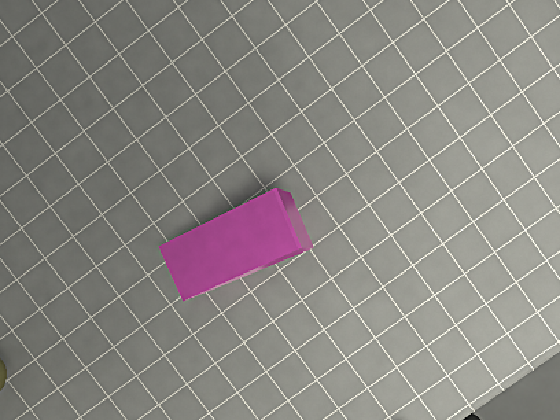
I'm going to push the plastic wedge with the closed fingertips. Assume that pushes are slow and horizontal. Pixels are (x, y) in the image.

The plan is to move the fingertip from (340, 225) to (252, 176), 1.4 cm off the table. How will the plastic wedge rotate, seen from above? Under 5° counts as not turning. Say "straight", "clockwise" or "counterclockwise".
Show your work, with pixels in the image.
In the image, it goes mostly left.
The center of mass is at (248, 239).
The push's line passes above the center of mass.
Pushing left, above the center of mass, turns it counterclockwise.
Answer: counterclockwise
